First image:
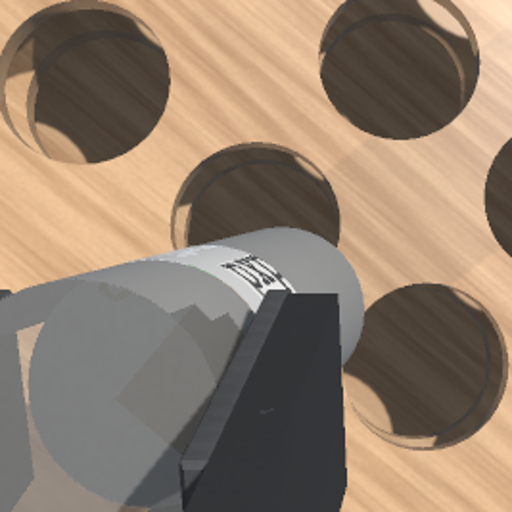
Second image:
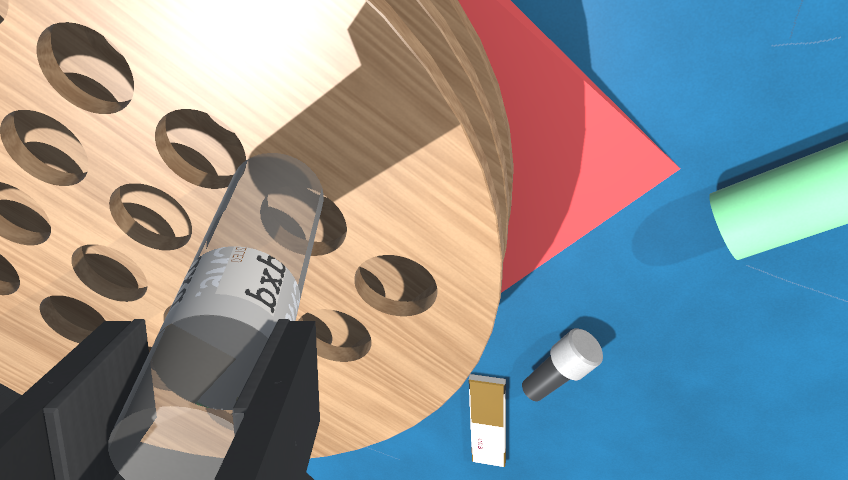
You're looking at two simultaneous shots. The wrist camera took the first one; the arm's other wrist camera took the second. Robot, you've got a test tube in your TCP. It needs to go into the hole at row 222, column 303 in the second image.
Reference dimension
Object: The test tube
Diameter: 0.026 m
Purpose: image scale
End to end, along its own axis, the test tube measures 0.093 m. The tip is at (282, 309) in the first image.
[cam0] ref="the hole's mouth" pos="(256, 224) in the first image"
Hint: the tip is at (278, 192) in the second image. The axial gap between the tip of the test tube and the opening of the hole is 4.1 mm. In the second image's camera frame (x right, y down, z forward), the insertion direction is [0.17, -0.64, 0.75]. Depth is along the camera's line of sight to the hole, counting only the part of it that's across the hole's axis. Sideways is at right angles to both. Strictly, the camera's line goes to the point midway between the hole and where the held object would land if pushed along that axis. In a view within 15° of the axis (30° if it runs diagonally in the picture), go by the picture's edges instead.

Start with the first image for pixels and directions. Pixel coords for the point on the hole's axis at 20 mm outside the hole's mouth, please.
(250, 214)

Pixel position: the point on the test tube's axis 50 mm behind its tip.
(200, 356)

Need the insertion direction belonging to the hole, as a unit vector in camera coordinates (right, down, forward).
[-0.17, 0.14, 0.98]

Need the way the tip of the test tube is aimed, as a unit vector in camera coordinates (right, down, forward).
[0.00, 0.02, 1.00]

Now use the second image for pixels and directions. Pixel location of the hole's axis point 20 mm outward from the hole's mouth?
(282, 266)

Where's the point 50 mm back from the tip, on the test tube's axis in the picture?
(239, 302)

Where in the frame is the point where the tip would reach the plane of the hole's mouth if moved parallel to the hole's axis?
(282, 184)

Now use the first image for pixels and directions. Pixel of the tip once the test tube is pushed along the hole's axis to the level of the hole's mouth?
(283, 309)

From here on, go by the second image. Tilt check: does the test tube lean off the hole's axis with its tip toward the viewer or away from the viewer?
away

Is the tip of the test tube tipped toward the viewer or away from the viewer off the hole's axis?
away

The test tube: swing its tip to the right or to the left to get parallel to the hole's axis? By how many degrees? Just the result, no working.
right, 5 deg

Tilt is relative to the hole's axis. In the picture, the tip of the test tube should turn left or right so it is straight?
right

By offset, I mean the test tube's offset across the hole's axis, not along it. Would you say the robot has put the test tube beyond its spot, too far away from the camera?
No

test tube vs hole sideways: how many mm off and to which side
10.3 mm, left

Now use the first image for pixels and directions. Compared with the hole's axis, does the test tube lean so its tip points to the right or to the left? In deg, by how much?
right, 9 deg

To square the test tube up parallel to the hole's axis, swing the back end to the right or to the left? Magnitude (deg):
right, 9 deg
